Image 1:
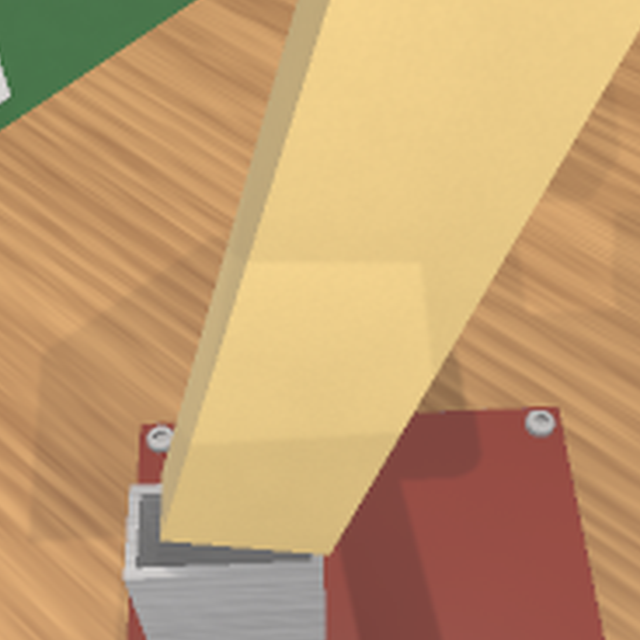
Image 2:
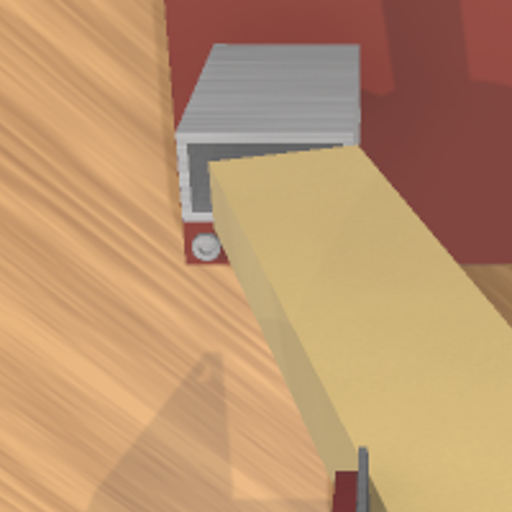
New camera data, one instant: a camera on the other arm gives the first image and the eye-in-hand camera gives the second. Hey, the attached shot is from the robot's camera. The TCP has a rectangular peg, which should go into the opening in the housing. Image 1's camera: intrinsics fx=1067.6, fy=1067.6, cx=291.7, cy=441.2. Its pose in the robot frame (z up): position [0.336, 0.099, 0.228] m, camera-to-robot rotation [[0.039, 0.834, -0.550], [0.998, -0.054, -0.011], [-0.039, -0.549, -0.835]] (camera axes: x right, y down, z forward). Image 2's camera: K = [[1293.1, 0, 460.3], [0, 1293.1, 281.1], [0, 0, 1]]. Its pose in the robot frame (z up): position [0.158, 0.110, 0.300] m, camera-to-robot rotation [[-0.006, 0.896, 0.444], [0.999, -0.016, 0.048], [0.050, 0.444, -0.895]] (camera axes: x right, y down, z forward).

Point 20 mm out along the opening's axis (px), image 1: (211, 463)
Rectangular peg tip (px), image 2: (286, 186)
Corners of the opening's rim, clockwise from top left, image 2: (186, 142), (342, 143), (344, 212), (192, 212)
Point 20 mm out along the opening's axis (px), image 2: (257, 220)
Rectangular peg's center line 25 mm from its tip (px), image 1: (282, 427)
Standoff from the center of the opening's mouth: 4 mm
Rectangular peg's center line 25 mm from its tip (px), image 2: (318, 237)
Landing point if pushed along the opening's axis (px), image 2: (287, 177)
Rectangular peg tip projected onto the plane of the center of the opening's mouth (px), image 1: (247, 525)
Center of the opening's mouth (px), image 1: (224, 527)
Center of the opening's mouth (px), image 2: (266, 178)
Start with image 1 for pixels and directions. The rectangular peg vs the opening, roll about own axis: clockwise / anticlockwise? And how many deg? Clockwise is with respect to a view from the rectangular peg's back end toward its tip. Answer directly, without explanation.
1° anticlockwise
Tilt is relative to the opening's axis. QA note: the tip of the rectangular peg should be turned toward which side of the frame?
Right
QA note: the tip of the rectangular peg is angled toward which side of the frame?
Left
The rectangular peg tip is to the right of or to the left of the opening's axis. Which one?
Right
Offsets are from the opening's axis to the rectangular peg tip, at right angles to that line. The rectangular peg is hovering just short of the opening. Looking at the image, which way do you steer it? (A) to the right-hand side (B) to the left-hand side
B
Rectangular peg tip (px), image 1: (245, 513)
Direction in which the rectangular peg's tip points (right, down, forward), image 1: [-0.25, 0.55, 0.79]
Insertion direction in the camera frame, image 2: [-0.05, -0.44, 0.89]
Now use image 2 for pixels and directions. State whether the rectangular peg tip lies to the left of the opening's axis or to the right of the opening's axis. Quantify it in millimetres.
4 mm right
